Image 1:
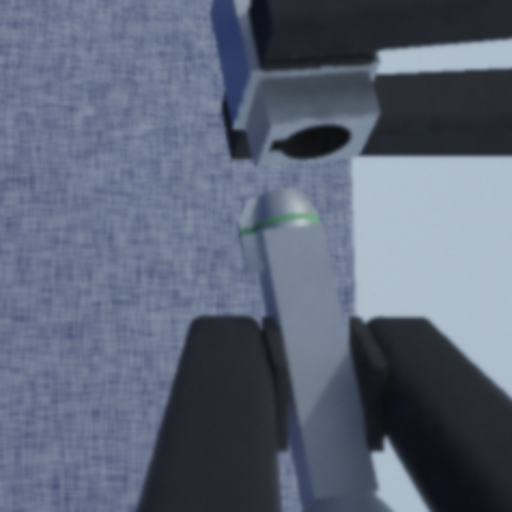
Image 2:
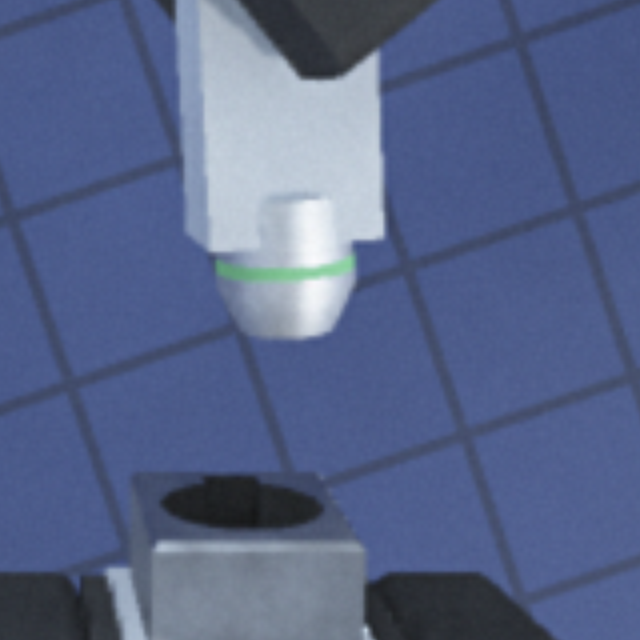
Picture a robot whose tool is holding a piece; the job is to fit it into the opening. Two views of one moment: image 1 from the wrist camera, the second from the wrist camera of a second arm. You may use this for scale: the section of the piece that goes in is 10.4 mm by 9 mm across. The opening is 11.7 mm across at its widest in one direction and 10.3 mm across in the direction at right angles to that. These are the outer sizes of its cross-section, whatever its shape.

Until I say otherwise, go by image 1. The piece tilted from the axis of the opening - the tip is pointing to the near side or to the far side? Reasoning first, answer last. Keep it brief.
If it were straight, the piece would be seen about 66° from end-on
It's seen about 69° from end-on
Its rear end leans 69 - 66 = 3° to the far side, so its tip points to the near side
Answer: Near side
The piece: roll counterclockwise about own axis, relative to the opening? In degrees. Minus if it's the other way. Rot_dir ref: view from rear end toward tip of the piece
5
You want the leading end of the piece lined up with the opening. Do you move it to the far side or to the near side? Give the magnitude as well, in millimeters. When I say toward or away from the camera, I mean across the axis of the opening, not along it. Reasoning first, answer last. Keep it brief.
Image 1: tip at [278, 197], opening at [315, 142]
Image 2: tip at [287, 327], opening at [241, 505]
Let g be the gap along the axis, d the offset away from image 1's camera, and s the offset to the right in image 1
s ≈ -6.5 mm
In image 1 it looks 5.9 mm out along the axis: 0.89 g + 0.45 d + 0.01 s = 5.9
In image 2 it looks 2.7 mm across the axis (right is positive): -0.91 d + 0.43 s = 2.7
Solving: g = 9.8 mm, d = -6.0 mm
Answer: Far side, 6.0 mm
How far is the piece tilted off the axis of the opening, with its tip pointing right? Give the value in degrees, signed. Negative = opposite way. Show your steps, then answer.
Tip at [278, 197]
30 mm back along its center line: [325, 428]
If it were straight, that would be at [328, 424]
The difference has a component of 4.8 px left
At about 8.44 px/mm, that's 4.8 / 8.44 = 0.6 mm
Its rear end leans asin(0.6 / 30) = 1° that way, so its tip points right
Answer: 1
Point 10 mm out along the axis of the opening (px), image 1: [331, 206]
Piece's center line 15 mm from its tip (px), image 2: [277, 104]
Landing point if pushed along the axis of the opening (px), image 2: [283, 469]
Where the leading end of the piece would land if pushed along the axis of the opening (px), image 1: [264, 133]
